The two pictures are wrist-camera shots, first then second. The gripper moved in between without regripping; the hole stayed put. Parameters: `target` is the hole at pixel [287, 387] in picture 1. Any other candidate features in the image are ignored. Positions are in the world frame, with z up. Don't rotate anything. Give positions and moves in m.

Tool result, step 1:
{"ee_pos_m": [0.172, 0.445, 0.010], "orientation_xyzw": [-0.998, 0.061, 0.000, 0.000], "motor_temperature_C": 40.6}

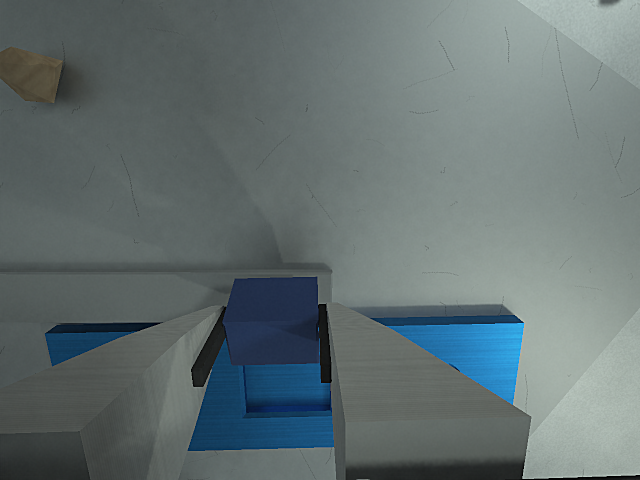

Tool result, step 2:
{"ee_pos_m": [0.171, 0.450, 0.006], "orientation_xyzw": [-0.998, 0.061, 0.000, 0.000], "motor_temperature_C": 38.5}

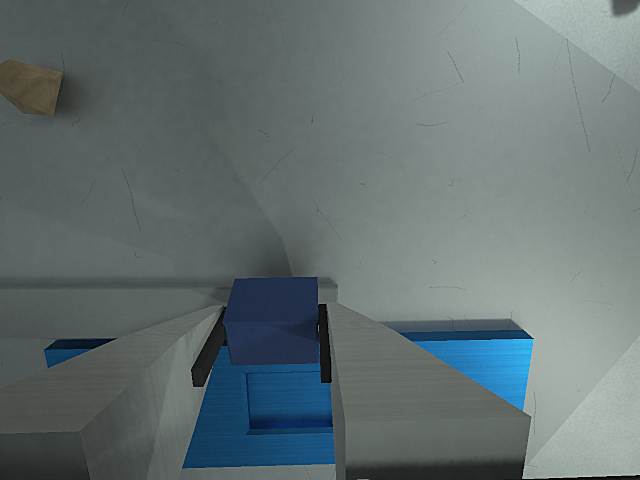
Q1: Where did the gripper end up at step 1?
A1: [0.172, 0.445, 0.010]
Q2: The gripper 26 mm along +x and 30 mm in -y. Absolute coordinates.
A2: [0.197, 0.420, 0.006]
